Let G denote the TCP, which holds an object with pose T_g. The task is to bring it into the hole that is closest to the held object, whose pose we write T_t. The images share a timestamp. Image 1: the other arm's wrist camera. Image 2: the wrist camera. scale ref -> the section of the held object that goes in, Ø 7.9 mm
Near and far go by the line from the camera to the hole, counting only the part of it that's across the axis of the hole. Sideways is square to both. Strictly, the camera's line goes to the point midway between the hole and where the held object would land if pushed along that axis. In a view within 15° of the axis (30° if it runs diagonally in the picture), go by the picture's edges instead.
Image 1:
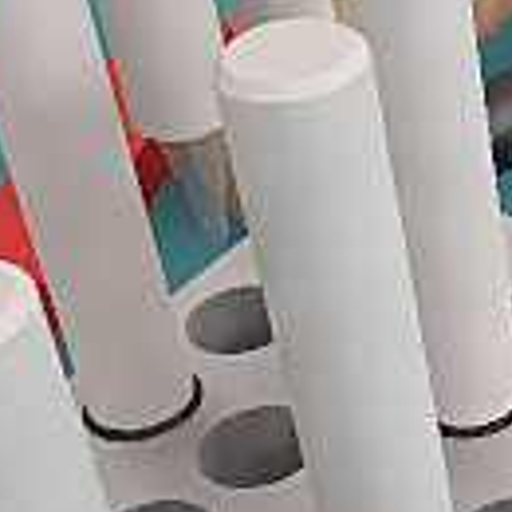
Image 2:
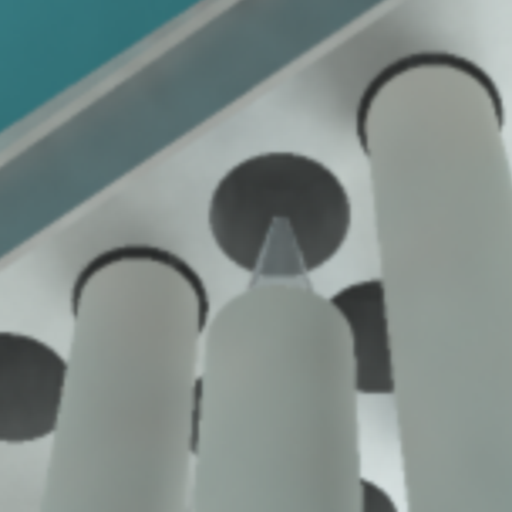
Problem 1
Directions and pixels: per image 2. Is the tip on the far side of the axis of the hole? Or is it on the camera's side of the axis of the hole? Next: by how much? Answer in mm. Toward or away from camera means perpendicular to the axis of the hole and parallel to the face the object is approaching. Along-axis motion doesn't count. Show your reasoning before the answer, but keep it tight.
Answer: Image 2: tip at (280, 223), hole at (279, 216)
Image 1: tip at (219, 242), hole at (241, 319)
Let g be the gap along the axis, d the offset away from image 2's camera, and s the offset to the right in image 2
s ≈ 0.1 mm
In image 2 it looks 0.7 mm out along the axis: 0.48 g + 0.88 d = 0.7
In image 1 it looks 9.5 mm out along the axis: 0.81 g - 0.58 d + 0.06 s = 9.5
Solving: g = 8.8 mm, d = -4.0 mm
Answer: camera's side, 4.0 mm
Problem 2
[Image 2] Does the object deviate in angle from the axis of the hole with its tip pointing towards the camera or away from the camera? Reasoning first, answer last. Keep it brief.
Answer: If it were straight, the object would be seen about 29° from end-on
It's seen about 31° from end-on
Its back end leans 31 - 29 = 2° away from the camera, so its tip points towards the camera
Answer: towards
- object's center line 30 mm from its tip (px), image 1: (162, 25)
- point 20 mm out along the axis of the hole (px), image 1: (206, 181)
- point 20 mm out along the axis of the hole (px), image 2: (280, 331)
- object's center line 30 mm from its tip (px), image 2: (278, 435)
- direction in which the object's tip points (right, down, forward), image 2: [0.03, -0.56, 0.83]
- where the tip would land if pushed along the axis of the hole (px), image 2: (280, 177)
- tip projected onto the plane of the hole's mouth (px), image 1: (234, 300)
